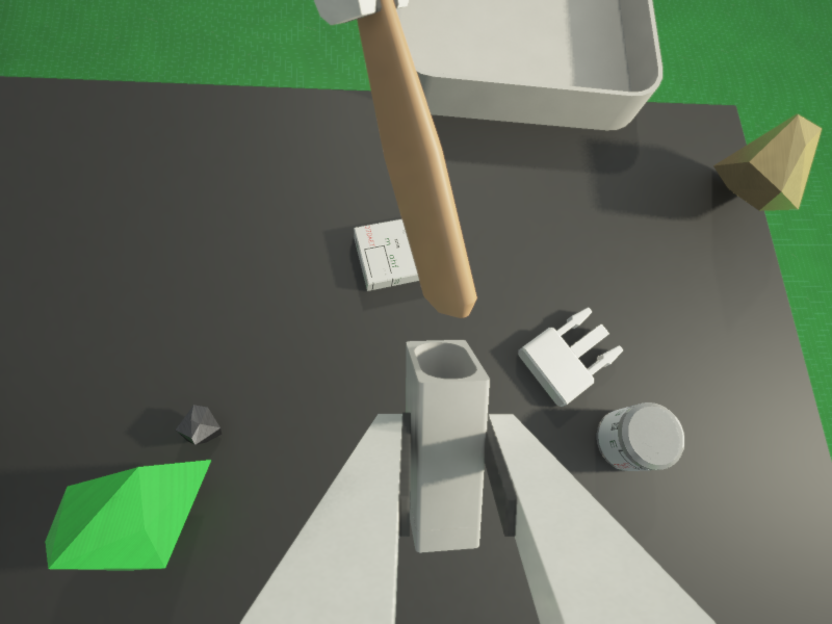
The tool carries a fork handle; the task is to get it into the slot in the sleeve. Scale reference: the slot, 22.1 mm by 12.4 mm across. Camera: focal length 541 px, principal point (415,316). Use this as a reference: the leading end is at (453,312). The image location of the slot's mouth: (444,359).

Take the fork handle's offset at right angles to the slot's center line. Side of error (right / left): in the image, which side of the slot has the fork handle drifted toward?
Right

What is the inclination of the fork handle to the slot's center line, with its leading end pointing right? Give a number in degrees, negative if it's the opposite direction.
15.0

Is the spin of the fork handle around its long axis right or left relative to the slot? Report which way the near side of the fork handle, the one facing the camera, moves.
Right

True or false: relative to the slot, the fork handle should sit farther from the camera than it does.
False

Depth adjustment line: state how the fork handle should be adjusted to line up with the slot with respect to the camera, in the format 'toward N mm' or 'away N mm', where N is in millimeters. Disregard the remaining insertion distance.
toward 2.0 mm

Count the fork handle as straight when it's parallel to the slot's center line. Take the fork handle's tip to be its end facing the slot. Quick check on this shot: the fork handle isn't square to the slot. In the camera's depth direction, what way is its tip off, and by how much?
Away from the camera, 11.3°

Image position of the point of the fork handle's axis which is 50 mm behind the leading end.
(391,76)

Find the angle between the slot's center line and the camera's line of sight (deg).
68.1°

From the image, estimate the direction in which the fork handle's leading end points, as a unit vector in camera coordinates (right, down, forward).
[0.26, 0.86, 0.45]

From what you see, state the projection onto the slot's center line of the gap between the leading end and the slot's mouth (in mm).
10.6 mm

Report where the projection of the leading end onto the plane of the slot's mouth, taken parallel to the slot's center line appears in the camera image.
(451,356)

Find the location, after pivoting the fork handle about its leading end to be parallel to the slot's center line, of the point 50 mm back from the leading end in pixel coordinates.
(462,68)

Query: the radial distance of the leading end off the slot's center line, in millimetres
2.5 mm

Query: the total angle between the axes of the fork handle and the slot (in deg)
18.7°
